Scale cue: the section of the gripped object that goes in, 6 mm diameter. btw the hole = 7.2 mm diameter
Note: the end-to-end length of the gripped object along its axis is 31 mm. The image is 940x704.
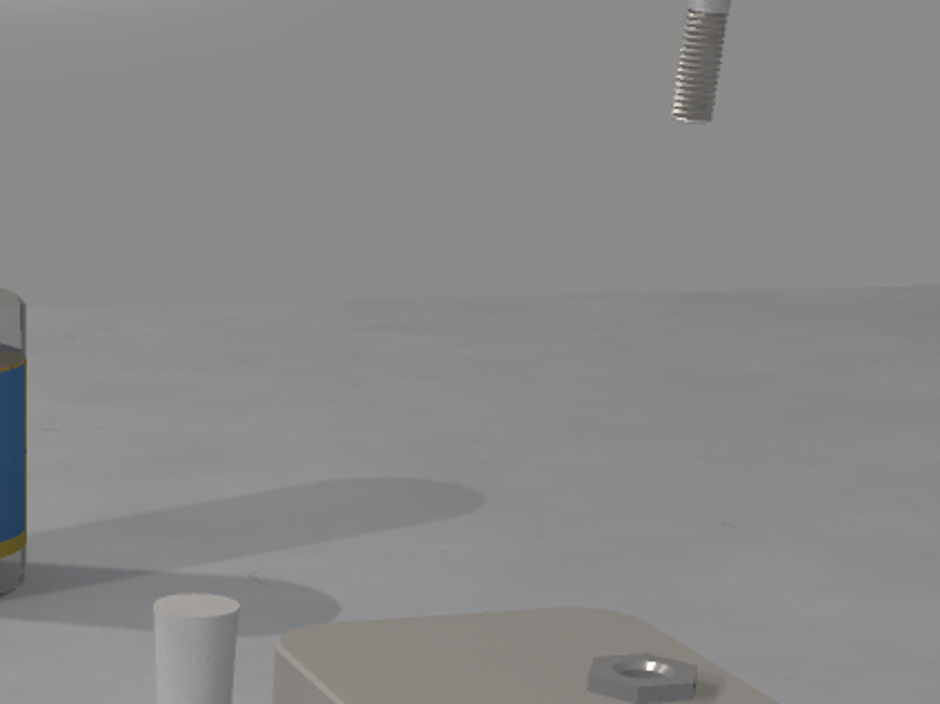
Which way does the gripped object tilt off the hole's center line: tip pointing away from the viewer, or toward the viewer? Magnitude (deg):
away, 7 deg
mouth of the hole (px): [643, 669]
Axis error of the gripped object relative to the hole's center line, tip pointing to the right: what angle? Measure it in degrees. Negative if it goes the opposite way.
-4
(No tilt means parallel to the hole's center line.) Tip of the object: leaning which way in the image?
Left
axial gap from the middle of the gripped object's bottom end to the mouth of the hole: 83 mm
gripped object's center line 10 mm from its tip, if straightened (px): [697, 46]
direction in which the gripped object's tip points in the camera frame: [-0.01, 0.88, 0.47]
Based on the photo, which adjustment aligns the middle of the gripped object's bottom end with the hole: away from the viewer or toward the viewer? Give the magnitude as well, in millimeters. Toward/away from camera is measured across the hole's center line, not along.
0 mm
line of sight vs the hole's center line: 73 deg
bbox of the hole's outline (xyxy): [619, 662, 667, 676]
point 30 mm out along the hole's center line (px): [659, 480]
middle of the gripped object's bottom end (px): [691, 118]
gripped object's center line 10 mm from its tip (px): [702, 48]
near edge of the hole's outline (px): [642, 676]
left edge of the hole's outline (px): [619, 667]
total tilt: 8 deg
